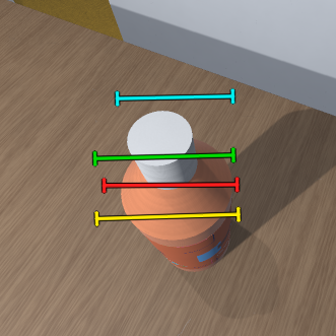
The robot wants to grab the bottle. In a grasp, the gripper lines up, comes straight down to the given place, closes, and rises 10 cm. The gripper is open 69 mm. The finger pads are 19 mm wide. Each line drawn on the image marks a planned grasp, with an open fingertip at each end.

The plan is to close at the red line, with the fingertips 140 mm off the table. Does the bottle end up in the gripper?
Yes
